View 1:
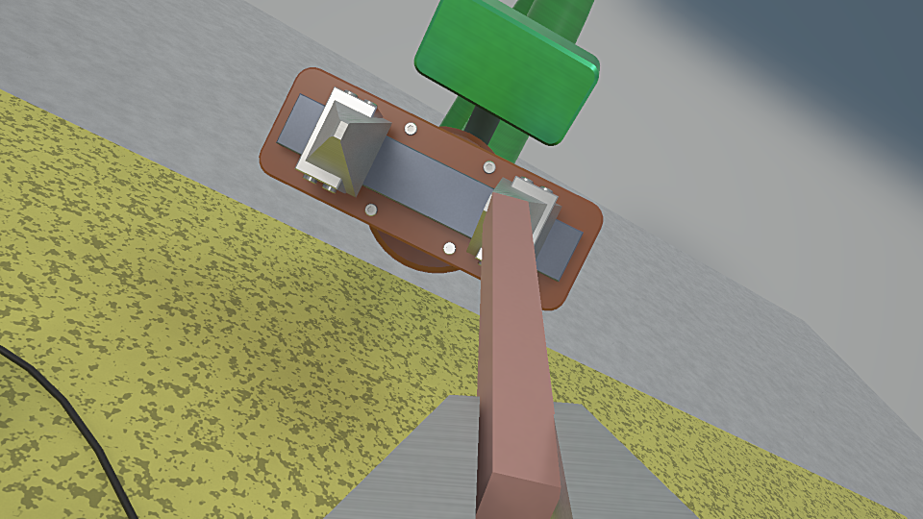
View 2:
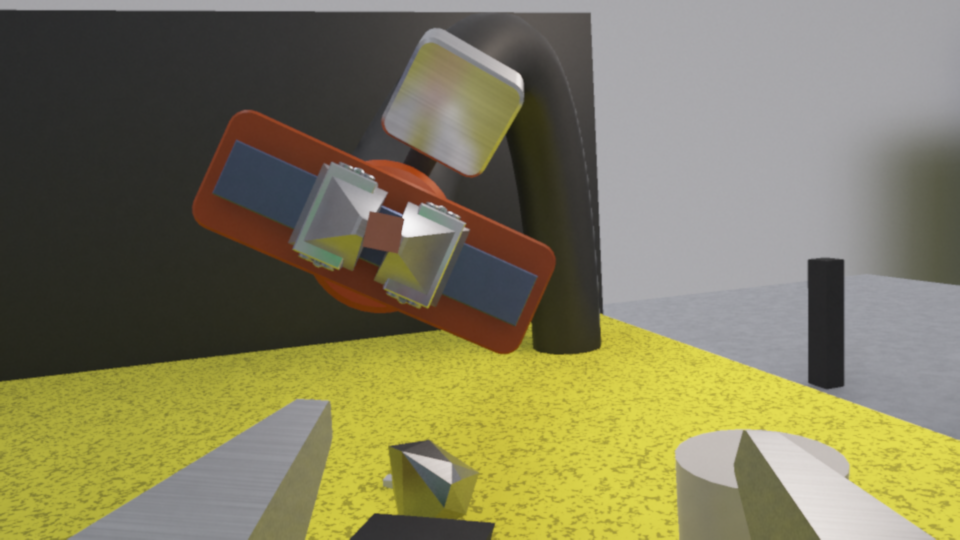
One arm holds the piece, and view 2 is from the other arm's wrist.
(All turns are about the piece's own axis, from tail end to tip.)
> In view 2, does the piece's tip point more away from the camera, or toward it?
Toward

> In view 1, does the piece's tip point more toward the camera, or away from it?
Away

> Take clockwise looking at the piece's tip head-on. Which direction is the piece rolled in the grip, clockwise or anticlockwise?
Anticlockwise

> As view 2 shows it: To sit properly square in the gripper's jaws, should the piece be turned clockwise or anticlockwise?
Clockwise

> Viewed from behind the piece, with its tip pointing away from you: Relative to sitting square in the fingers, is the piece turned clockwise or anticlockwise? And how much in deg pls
12 degrees clockwise
